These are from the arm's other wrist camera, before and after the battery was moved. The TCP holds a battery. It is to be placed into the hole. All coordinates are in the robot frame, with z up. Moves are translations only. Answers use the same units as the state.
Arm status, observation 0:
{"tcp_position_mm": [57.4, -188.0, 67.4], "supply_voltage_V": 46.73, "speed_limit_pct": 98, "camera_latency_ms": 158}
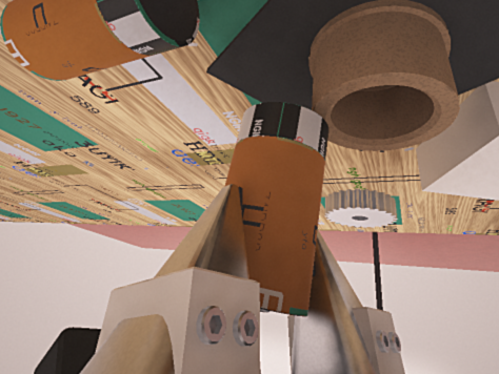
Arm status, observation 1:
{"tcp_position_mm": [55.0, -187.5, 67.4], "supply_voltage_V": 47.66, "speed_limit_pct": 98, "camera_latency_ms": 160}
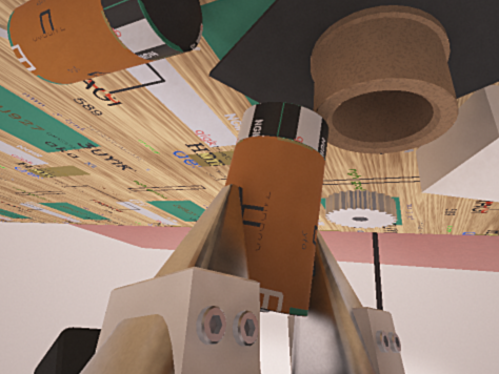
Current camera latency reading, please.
160 ms
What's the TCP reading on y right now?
-187.5
